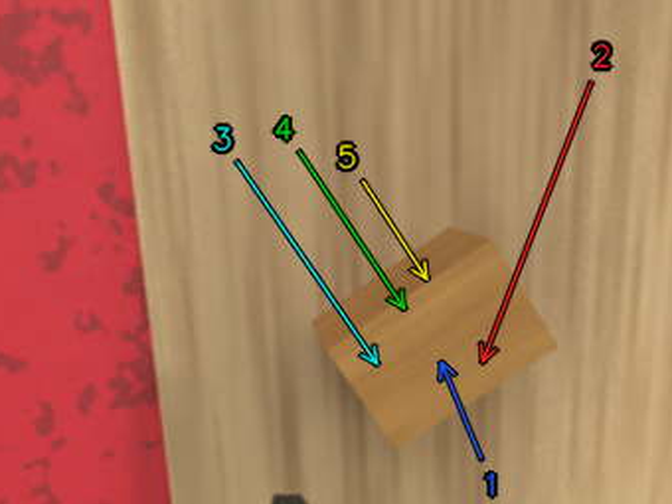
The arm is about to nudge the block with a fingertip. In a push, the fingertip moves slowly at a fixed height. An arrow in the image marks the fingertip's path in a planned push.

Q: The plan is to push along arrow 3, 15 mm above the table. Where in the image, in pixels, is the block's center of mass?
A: [424, 333]

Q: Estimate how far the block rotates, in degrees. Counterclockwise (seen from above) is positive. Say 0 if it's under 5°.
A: 38
